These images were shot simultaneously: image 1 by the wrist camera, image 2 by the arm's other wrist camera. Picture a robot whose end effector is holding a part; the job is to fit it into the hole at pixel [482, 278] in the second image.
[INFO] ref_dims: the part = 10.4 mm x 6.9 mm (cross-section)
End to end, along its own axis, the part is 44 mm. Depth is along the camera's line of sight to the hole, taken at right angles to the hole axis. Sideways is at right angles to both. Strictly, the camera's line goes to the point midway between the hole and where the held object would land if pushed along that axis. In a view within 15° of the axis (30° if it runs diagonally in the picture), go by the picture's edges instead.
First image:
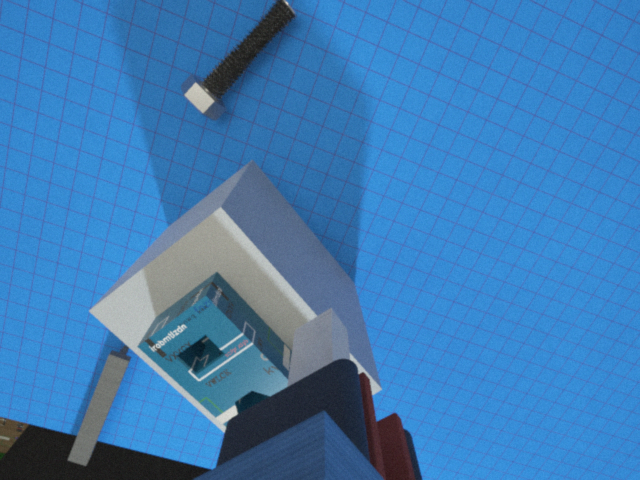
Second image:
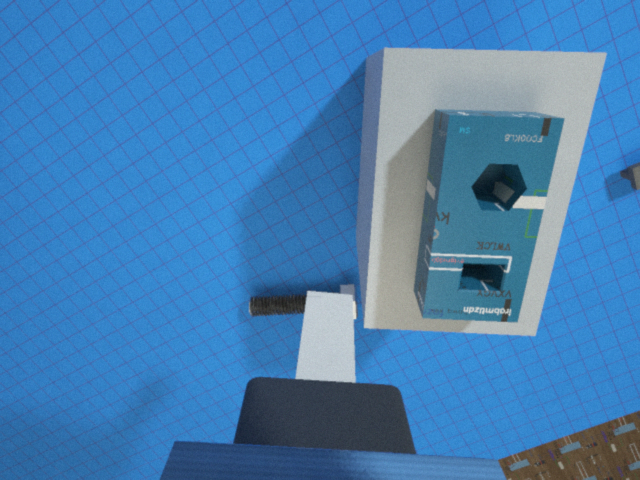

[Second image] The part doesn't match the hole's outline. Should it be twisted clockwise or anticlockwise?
anticlockwise

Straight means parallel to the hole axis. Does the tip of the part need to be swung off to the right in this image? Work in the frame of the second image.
No.

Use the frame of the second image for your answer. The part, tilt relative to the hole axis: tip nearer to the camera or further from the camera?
Nearer

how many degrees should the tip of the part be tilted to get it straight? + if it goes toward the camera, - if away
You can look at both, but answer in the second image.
-4.4°

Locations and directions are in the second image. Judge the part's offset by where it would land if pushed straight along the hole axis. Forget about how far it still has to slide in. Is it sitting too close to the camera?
Yes

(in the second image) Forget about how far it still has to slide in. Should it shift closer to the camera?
No
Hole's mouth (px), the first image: (200, 355)
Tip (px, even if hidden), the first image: (321, 328)
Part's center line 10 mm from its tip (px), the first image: (320, 350)
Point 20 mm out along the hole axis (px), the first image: (182, 400)
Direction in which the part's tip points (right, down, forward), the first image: [0.01, -0.28, 0.96]
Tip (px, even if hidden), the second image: (328, 303)
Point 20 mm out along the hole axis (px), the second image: (507, 315)
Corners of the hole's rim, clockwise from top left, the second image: (463, 264), (505, 265), (500, 291), (459, 290)
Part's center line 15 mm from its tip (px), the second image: (326, 346)
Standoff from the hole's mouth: 23.8 mm
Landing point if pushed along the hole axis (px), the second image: (331, 261)
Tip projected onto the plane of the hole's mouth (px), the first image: (317, 284)
